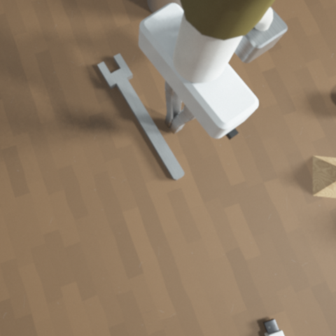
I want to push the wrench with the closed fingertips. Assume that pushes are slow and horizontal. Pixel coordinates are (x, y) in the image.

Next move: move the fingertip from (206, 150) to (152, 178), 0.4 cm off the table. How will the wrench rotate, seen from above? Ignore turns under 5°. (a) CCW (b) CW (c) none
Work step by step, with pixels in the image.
In the image, it goes mostly left.
The center of mass is at (139, 111).
The push's line passes below the center of mass.
Pushing left, below the center of mass, turns it clockwise.
Answer: b
